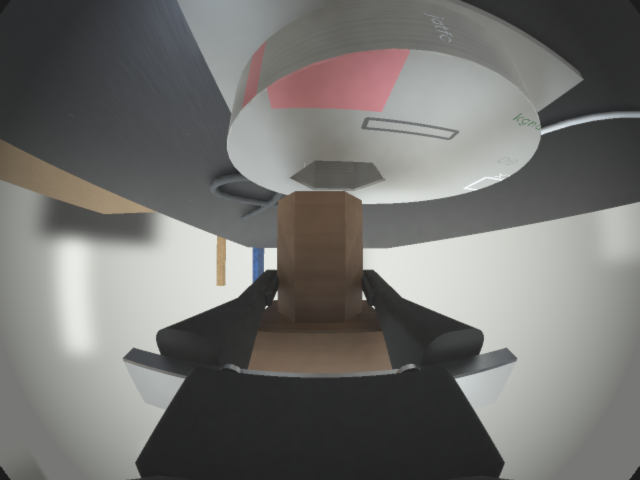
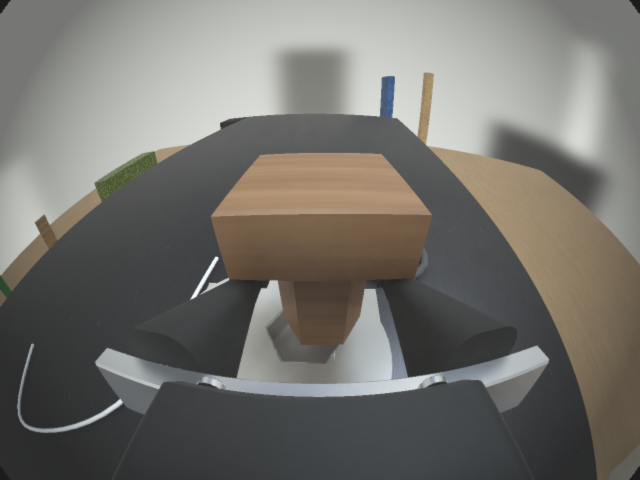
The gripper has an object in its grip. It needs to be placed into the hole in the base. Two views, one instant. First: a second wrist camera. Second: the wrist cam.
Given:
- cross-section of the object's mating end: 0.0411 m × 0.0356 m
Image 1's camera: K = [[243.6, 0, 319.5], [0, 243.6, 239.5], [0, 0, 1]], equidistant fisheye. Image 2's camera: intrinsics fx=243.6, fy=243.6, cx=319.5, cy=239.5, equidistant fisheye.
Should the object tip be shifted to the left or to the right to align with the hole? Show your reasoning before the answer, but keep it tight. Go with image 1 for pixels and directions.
Leading end at [319, 200], hole at [338, 178]
Gap along the axis ≈ 10.6 mm
Pushed straight in, it lands at [319, 179]
Its miss has a component of 18.8 px to the left
Scale that way ≈ 2.04 px/mm
Offset = 18.8 / 2.04 = 9.2 mm
Answer: right

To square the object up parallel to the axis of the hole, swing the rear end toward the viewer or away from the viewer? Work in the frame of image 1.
toward

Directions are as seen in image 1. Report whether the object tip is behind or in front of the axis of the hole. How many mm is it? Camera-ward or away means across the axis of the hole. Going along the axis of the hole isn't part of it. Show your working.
Image 1: leading end at [319, 200], hole at [338, 178]
Image 2: leading end at [322, 316], hole at [305, 330]
Let g be the gap along the axis, d the offset away from image 1's camera, and s the offset to the right in image 1
s ≈ -9.2 mm
In image 1 it looks 10.4 mm out along the axis: 0.94 g + 0.34 d + 0.01 s = 10.4
In image 2 it looks 6.3 mm out along the axis: 0.53 g + 0.85 d + 0.07 s = 6.3
Solving: g = 10.6 mm, d = 1.6 mm
Answer: 1.6 mm behind
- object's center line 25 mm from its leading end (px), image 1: [319, 251]
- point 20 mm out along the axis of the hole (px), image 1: [339, 218]
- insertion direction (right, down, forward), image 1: [0.00, -1.00, 0.09]
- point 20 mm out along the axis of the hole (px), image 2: [303, 309]
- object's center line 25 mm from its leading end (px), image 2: [321, 284]
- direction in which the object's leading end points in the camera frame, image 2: [0.01, 0.82, 0.57]
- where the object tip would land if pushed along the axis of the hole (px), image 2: [322, 327]

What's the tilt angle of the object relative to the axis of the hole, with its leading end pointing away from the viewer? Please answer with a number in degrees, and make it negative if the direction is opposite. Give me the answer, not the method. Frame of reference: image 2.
-2

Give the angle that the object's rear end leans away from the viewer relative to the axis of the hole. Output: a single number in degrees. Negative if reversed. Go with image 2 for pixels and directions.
2
